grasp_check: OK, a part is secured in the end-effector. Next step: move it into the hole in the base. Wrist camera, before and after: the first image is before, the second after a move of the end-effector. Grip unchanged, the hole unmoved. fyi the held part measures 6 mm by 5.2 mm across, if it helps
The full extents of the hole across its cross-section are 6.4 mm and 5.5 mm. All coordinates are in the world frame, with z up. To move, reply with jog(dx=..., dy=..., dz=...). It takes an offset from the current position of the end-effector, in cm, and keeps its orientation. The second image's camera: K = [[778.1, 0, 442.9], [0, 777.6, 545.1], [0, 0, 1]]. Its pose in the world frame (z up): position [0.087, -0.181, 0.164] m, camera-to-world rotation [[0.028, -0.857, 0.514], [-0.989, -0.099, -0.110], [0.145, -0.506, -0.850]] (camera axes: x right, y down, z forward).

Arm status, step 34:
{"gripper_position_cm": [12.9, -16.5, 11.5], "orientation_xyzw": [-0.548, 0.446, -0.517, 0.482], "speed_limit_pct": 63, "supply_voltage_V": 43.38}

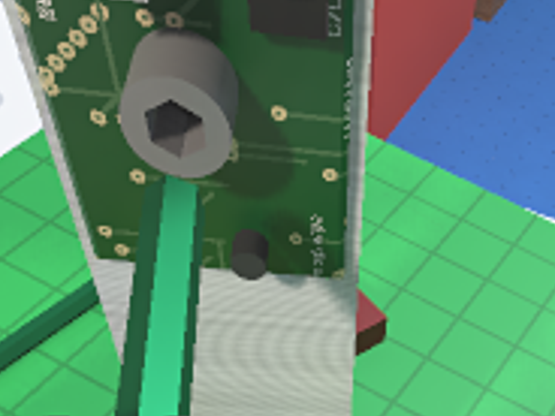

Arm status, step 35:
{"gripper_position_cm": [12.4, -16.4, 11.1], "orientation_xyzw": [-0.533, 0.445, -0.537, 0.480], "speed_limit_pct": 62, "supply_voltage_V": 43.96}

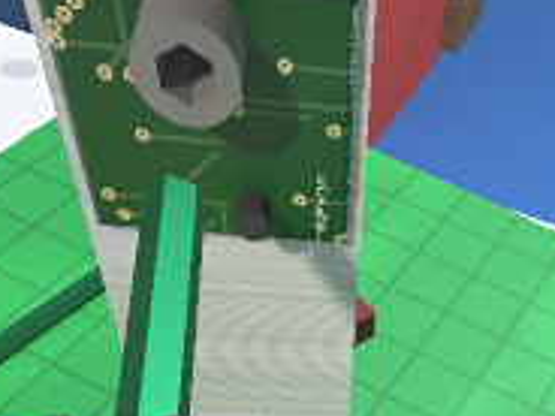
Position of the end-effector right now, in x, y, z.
[12.4, -16.4, 11.1]
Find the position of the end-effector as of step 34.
[12.9, -16.5, 11.5]
